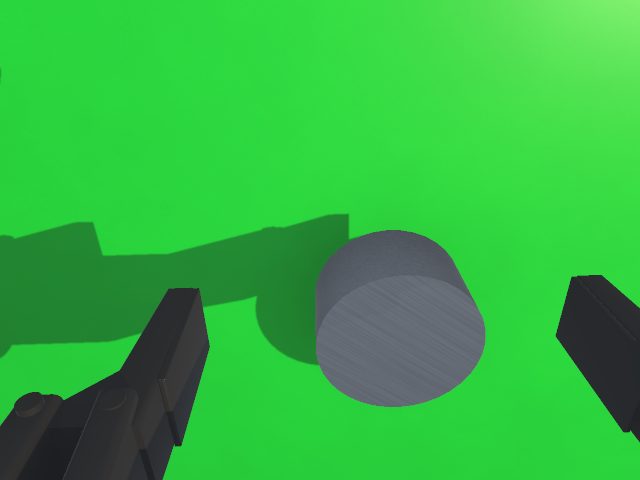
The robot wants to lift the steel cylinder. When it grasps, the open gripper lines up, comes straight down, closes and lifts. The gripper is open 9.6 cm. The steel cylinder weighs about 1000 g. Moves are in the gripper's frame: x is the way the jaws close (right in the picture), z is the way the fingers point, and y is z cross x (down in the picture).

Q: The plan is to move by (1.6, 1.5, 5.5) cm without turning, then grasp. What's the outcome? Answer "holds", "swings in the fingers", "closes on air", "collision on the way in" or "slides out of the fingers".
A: slides out of the fingers

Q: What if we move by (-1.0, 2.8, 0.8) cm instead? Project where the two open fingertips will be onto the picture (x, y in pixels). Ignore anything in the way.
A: (192, 376) and (500, 366)

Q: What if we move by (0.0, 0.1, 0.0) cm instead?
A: (205, 322) and (561, 311)

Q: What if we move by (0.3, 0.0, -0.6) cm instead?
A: (211, 331) and (583, 319)

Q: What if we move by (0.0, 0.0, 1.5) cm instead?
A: (215, 287) and (538, 277)
